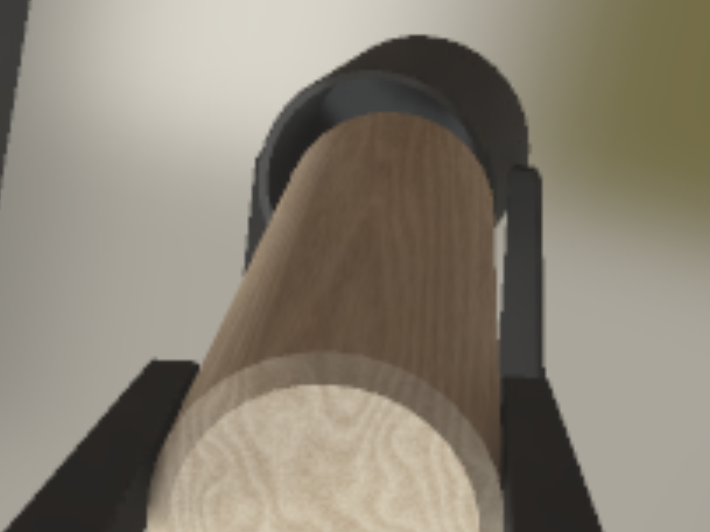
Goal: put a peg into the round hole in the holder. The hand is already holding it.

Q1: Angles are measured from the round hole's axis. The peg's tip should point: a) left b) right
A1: b

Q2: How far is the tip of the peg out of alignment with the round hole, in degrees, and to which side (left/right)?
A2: 10 degrees, left

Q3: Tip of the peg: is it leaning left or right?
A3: Left.

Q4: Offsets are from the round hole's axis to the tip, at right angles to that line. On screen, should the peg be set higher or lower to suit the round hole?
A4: higher

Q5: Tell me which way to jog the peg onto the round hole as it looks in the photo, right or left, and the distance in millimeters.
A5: Left, 4.3 millimeters

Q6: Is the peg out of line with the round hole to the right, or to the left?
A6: right

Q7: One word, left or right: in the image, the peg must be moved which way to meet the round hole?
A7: left
